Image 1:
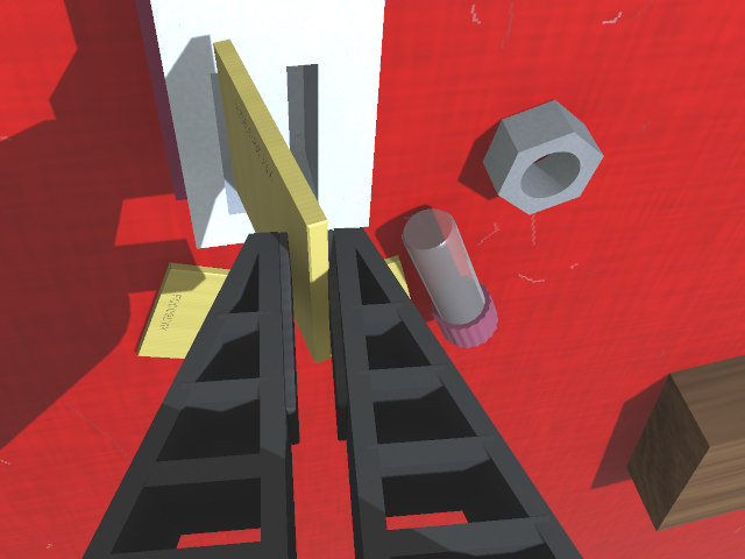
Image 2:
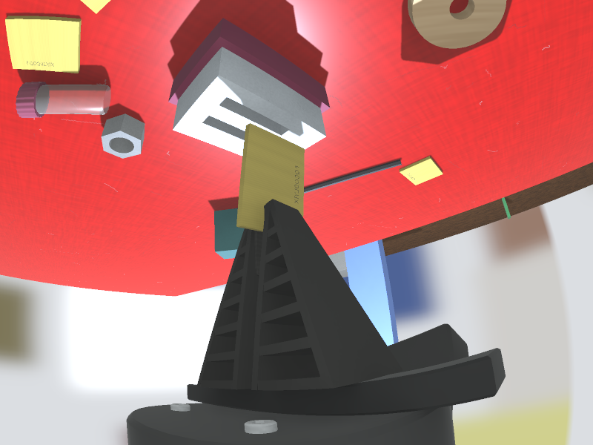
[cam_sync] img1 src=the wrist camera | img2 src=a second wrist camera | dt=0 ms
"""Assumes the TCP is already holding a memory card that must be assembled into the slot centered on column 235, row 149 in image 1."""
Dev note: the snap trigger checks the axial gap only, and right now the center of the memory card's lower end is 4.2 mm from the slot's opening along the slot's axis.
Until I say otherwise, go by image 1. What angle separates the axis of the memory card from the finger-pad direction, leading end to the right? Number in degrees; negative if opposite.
-18
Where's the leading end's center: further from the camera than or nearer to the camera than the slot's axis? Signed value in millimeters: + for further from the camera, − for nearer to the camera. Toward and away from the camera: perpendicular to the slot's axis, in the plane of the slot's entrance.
-8.7
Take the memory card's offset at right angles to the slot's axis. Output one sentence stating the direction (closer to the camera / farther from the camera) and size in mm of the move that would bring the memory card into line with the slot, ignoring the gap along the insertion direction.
Move it 8.7 mm farther from the camera.
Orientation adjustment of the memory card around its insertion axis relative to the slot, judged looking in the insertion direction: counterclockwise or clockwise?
clockwise
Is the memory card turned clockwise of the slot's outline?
No.
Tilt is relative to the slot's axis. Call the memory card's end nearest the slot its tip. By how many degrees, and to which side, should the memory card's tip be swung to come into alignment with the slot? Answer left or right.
11 degrees, right
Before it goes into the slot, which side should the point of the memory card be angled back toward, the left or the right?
It should be angled back toward the right.
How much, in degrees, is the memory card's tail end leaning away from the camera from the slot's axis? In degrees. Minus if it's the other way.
0
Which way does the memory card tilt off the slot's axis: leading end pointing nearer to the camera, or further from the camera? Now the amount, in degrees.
0 degrees
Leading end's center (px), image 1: (232, 119)
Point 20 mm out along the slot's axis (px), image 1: (253, 253)
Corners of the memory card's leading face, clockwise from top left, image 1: (212, 41), (229, 38), (249, 184), (235, 188)
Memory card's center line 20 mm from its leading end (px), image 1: (283, 224)
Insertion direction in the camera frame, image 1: [-0.22, -0.76, 0.61]
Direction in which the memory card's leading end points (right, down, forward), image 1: [-0.40, -0.72, 0.57]
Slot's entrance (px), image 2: (256, 117)
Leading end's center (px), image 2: (277, 137)
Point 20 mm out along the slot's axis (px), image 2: (258, 170)
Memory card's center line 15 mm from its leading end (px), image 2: (274, 179)
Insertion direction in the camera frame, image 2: [-0.11, -0.94, 0.34]
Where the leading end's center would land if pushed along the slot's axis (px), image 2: (276, 127)
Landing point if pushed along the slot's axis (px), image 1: (229, 99)
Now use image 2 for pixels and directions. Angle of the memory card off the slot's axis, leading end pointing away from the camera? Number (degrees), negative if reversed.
-8
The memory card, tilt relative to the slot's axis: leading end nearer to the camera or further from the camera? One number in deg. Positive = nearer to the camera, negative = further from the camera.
8
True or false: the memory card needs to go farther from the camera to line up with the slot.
False
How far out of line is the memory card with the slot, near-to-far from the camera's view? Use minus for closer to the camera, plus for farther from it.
+5.9 mm
